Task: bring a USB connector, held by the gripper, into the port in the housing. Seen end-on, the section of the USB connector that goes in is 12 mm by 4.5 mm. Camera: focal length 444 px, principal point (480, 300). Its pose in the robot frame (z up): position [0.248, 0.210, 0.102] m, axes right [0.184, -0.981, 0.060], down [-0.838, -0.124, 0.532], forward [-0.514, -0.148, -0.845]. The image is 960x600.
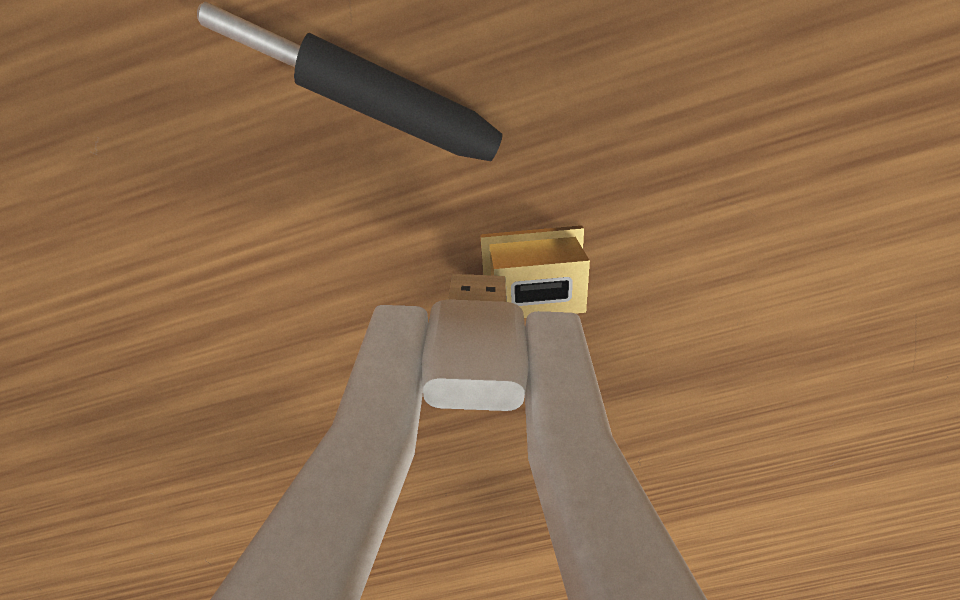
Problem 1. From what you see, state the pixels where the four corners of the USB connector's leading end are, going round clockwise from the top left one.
(451, 273), (505, 275), (504, 292), (451, 289)
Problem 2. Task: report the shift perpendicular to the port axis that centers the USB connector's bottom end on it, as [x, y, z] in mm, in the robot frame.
[-0.5, -15.1, 0.0]
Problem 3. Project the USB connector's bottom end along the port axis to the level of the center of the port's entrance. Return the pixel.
(478, 281)
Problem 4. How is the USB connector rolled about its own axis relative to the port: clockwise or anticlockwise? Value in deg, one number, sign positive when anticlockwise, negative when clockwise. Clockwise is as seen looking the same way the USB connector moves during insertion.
-6
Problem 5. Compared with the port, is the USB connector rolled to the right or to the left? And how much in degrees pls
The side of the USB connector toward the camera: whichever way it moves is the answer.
Right, 6°
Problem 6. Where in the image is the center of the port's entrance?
(541, 291)
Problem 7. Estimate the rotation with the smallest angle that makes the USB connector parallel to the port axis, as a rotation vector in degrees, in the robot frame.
[4, 4, 0]
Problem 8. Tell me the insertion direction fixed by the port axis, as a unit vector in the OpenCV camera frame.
[-0.06, -0.53, 0.84]
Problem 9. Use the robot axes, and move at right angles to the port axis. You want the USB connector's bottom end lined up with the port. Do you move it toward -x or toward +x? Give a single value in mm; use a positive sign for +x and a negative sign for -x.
-0.5
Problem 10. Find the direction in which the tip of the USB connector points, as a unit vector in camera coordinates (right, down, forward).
[0.02, -0.58, 0.81]
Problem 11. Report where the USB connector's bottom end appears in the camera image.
(478, 282)
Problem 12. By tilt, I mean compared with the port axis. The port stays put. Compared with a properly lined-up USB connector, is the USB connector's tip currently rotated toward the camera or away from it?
The tip is rotated 2° toward the camera.
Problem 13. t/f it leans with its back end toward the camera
false
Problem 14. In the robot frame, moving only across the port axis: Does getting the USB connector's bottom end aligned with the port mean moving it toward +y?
No
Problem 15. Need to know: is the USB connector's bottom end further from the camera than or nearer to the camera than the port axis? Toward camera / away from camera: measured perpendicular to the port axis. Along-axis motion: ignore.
Nearer
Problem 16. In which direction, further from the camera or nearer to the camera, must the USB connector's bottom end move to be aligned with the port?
Further
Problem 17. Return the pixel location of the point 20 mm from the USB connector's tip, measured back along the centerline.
(476, 341)
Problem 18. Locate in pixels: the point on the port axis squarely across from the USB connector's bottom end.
(542, 293)
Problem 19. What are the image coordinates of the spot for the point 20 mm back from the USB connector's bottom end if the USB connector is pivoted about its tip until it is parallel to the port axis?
(484, 336)
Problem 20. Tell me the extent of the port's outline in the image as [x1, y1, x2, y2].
[514, 279, 569, 303]
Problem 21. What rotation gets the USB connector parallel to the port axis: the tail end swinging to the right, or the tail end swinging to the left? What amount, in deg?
Right, 5°
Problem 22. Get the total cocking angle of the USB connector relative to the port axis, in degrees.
6°
